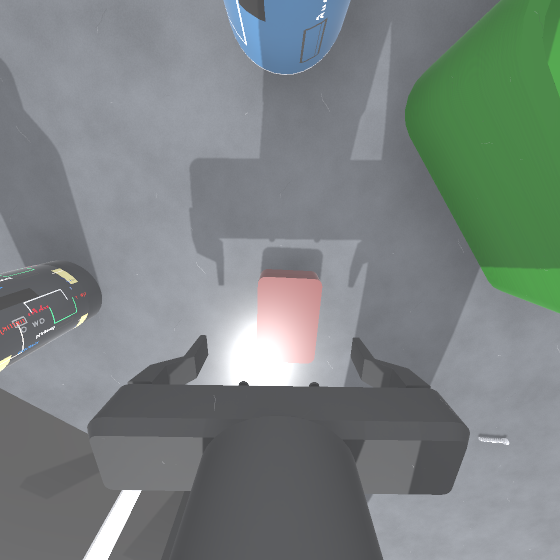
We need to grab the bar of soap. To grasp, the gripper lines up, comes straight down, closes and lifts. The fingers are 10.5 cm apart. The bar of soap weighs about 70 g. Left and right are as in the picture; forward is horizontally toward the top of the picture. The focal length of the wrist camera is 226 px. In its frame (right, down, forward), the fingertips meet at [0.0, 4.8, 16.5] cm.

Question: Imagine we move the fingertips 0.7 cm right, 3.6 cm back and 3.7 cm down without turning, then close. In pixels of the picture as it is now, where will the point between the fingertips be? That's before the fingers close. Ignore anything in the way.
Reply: [287, 355]

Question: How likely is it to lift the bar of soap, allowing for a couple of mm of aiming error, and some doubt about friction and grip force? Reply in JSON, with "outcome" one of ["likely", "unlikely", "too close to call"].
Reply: {"outcome": "too close to call"}
